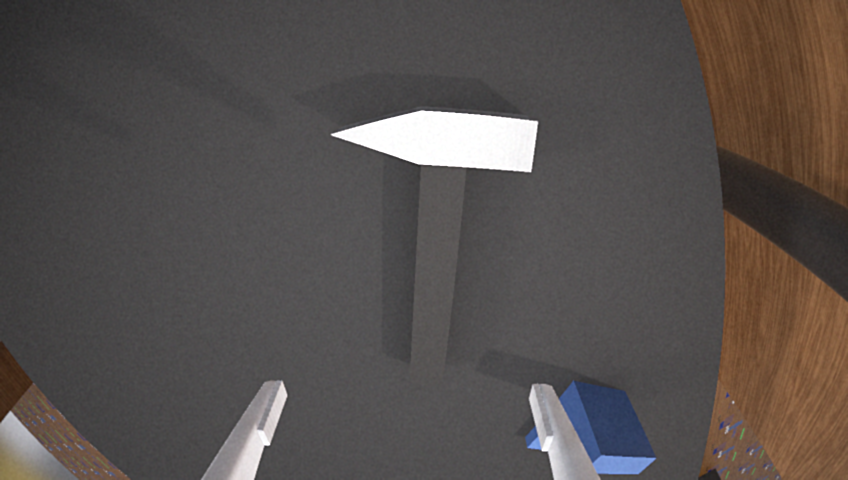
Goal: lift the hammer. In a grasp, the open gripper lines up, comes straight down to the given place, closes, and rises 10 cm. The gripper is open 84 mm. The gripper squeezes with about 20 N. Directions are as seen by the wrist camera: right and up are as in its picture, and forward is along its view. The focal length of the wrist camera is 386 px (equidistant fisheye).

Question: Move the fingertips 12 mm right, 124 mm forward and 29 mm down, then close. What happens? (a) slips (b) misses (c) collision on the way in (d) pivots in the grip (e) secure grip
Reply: d

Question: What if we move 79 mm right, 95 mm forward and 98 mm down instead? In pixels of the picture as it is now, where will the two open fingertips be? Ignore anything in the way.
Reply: (472, 471) and (593, 458)

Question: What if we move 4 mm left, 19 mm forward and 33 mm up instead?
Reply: (287, 287) and (510, 288)
